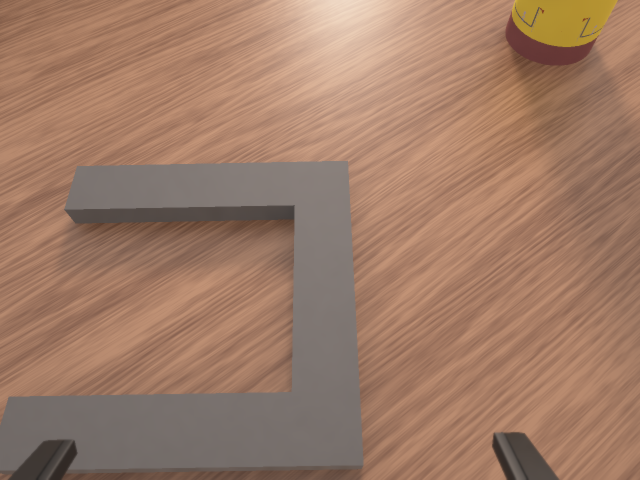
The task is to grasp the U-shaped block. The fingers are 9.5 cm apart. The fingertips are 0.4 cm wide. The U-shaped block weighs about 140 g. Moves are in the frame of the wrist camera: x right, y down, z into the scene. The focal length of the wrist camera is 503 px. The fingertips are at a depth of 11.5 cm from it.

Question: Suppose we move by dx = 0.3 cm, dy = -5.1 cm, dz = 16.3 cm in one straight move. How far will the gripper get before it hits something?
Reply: About 16.0 cm

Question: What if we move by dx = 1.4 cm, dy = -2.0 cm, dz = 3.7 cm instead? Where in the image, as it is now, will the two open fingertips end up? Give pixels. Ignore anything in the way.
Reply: [183, 328] and [496, 322]

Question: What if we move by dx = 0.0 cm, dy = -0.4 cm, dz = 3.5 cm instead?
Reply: [133, 385] and [451, 379]

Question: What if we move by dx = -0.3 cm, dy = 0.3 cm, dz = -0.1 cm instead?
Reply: [60, 461] and [478, 454]

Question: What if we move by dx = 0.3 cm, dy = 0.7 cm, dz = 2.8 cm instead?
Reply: [135, 428] and [469, 422]

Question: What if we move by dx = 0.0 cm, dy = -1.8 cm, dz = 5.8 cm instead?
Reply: [158, 325] and [434, 320]

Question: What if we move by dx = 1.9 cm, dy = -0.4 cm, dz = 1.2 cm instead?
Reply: [172, 412] and [550, 406]

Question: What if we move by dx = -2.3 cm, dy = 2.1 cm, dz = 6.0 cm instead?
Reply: [94, 437] and [367, 432]
